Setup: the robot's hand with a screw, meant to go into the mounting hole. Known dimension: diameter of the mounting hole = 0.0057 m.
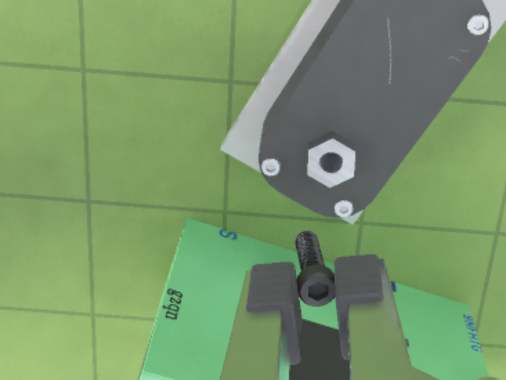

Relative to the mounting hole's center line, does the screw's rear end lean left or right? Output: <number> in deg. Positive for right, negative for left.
7.2
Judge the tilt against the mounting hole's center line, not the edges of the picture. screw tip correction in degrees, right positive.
7.2
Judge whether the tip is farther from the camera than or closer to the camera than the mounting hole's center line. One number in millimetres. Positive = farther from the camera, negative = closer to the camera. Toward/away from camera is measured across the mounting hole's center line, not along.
1
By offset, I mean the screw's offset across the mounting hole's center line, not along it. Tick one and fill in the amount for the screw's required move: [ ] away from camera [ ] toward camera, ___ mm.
Toward camera, 1 mm
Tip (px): (306, 240)
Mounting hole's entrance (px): (331, 163)
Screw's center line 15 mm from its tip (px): (314, 277)
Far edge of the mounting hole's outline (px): (331, 173)
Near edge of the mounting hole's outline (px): (331, 153)
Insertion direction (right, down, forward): [0.03, -0.46, 0.89]
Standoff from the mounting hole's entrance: 38 mm
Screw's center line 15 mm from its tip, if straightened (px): (305, 277)
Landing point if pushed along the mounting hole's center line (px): (308, 166)
